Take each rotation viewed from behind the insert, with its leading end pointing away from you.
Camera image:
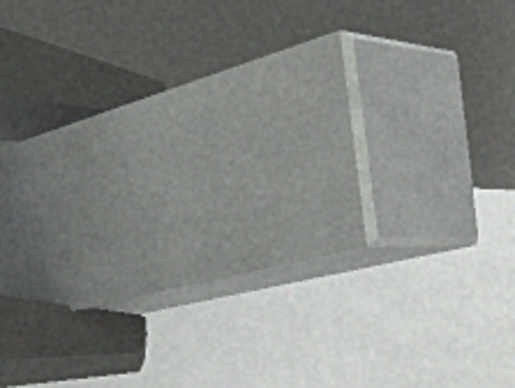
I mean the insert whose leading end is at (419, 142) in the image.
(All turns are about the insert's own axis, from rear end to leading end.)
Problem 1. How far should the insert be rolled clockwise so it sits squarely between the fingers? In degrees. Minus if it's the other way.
-19
